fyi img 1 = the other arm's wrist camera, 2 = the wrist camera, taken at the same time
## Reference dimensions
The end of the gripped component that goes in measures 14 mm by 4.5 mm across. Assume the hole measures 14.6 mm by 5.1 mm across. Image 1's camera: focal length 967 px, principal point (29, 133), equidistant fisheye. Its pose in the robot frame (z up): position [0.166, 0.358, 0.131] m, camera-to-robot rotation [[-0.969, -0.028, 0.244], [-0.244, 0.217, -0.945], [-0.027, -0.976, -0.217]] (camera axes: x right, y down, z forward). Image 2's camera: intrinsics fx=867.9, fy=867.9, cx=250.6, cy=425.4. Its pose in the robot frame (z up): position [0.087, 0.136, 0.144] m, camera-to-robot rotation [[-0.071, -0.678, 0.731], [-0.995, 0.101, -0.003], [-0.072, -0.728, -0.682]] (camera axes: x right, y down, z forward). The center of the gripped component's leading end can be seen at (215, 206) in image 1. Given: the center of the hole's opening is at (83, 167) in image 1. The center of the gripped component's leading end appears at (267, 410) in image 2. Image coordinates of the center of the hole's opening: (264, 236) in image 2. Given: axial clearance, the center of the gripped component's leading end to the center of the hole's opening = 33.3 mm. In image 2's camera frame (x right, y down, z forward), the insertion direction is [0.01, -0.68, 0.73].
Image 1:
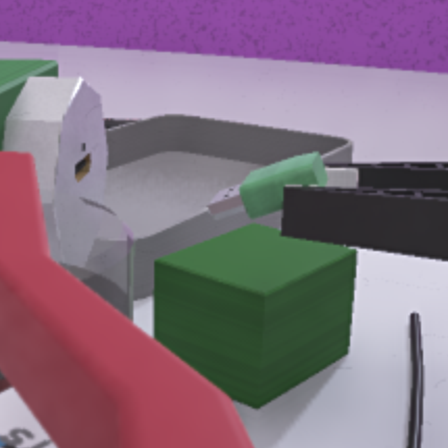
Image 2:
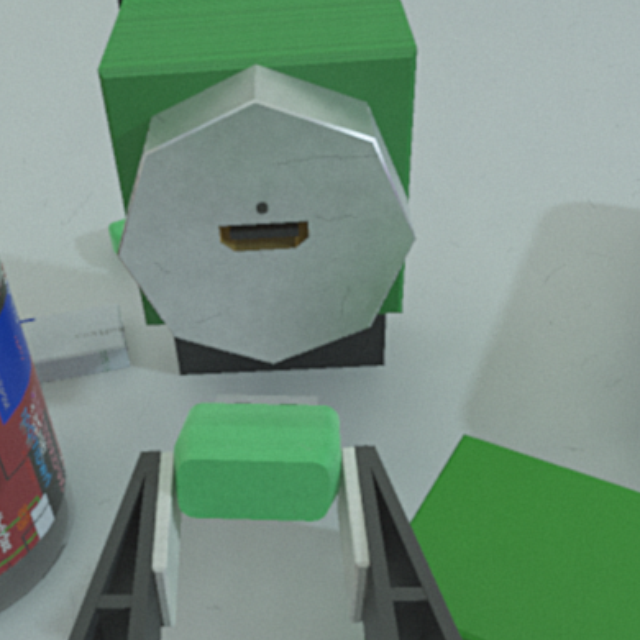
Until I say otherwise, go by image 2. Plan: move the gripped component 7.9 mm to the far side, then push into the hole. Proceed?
No. That move goes the wrong way. Swing the gripped component's tail end 3° right and 23° to the far side, pivoting on its leading end. Twist it 3° counterclockwise, as seen from its tail end. Shift the gripped component 7.9 mm to the near side. Then slide it straight in.
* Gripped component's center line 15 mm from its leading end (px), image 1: (273, 187)
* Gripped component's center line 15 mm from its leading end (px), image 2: (260, 450)
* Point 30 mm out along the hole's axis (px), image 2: (263, 351)
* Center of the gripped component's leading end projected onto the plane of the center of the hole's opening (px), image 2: (267, 277)
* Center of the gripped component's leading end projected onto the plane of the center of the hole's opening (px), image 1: (83, 198)
